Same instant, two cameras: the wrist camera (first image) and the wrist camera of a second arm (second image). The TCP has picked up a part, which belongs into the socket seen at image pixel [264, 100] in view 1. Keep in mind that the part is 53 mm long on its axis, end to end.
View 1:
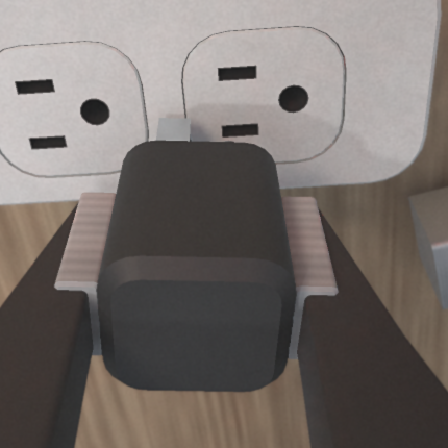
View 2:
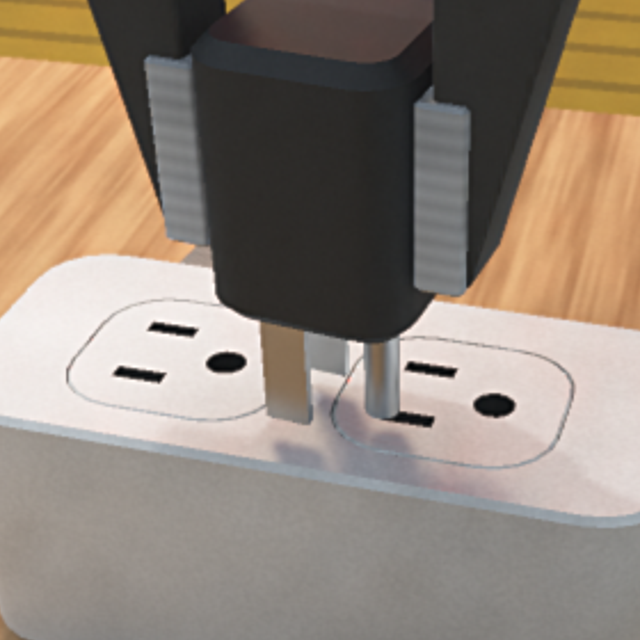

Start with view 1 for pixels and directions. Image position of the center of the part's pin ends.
x=199, y=148
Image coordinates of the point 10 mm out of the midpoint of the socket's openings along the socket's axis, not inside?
x=268, y=124
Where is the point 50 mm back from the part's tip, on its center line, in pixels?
x=195, y=324
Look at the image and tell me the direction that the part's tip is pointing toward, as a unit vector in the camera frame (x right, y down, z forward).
[0.00, -0.55, 0.84]
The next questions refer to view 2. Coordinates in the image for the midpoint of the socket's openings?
x=454, y=398
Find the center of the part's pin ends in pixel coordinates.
x=343, y=402
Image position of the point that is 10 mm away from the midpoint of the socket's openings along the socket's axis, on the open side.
x=455, y=338
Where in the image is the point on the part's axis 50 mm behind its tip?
x=329, y=43
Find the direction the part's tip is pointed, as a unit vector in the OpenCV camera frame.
[0.00, 0.75, 0.67]
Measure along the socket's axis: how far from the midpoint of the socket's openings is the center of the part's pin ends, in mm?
2.5 mm
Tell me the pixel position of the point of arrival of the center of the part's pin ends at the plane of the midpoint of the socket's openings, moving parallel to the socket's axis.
x=343, y=417
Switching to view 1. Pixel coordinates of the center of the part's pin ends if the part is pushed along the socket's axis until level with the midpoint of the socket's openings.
x=200, y=142
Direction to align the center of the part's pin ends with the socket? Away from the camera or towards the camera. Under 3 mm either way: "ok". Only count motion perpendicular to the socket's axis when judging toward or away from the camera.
towards
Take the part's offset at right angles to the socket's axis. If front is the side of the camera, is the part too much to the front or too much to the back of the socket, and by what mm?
Too much to the back, 8.6 mm.
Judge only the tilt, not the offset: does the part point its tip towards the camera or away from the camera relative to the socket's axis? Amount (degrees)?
0 degrees
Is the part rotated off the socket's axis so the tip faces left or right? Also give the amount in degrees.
0 degrees
